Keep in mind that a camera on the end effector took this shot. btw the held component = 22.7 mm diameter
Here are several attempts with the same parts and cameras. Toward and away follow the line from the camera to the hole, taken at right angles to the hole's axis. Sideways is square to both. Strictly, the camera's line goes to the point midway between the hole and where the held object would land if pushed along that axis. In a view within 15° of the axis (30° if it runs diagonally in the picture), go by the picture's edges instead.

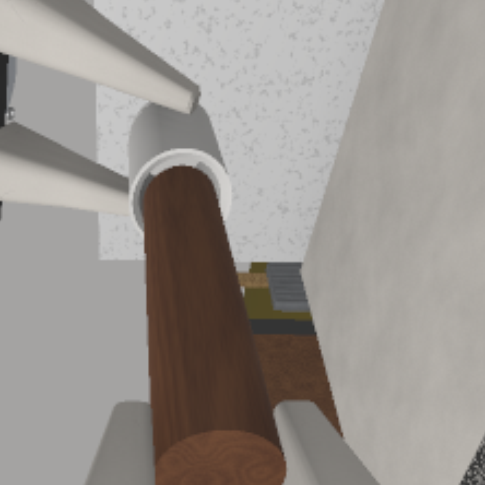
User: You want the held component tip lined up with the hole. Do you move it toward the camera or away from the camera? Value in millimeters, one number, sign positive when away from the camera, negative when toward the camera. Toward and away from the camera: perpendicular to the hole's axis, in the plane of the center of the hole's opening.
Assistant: 0
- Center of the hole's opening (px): (180, 202)
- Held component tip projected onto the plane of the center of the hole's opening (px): (179, 202)

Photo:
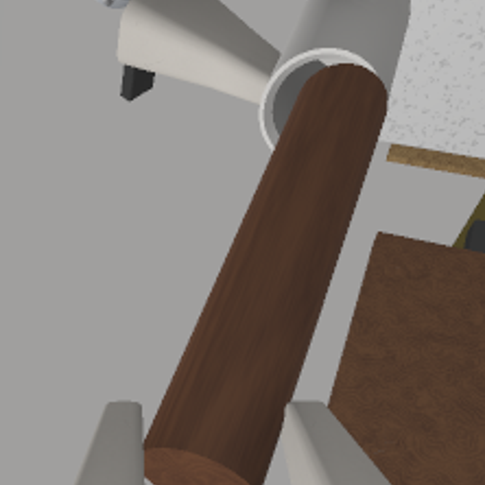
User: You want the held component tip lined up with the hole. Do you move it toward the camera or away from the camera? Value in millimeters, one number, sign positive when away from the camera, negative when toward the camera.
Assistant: 3
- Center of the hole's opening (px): (319, 114)
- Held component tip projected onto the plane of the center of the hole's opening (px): (341, 105)

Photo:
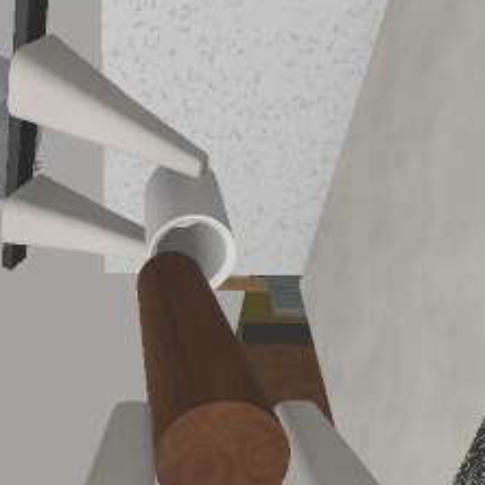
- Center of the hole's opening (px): (191, 258)
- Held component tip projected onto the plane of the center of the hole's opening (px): (167, 258)

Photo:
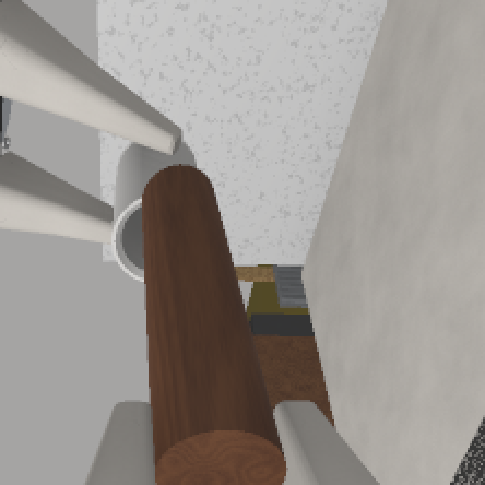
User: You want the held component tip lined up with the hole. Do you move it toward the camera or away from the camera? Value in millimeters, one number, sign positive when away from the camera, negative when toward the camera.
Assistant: 14
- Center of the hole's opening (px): (159, 241)
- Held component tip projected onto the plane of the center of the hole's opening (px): (177, 198)

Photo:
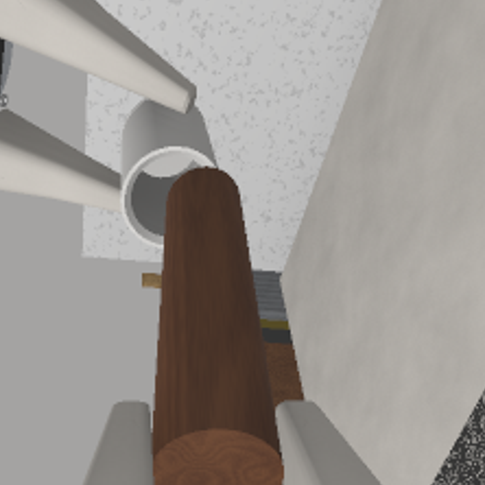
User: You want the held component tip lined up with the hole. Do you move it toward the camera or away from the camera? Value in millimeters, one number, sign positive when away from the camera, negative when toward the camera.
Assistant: -3
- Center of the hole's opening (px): (171, 200)
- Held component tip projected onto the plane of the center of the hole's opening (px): (202, 202)

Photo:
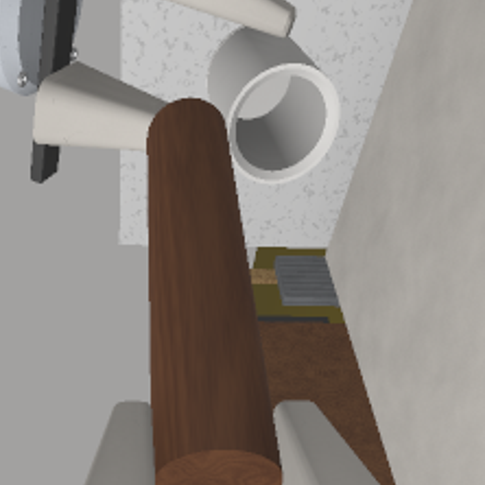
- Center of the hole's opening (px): (281, 127)
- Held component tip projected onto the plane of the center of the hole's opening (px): (185, 134)

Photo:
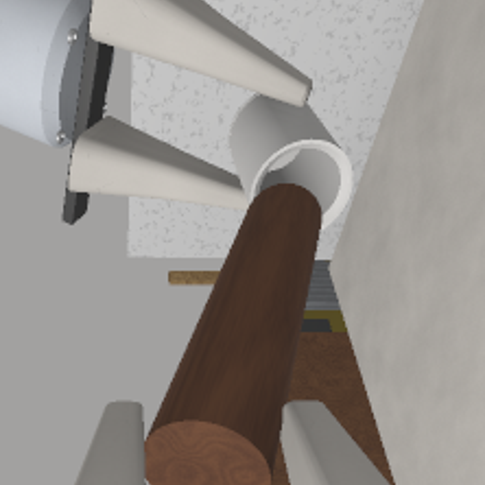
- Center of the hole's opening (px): (300, 192)
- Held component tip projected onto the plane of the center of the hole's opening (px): (274, 202)

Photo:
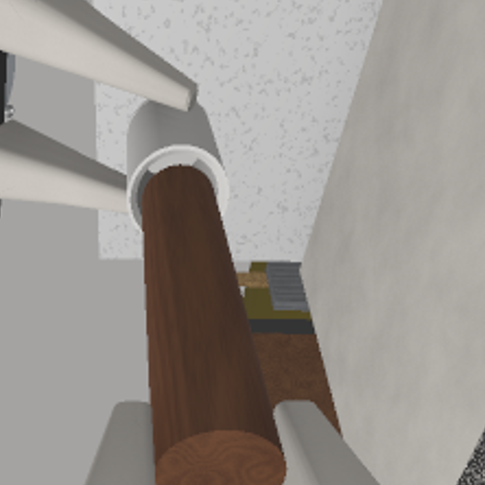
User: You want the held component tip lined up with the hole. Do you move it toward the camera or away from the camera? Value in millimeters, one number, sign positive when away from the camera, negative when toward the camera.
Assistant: 0
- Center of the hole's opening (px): (177, 198)
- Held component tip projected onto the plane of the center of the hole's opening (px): (177, 198)
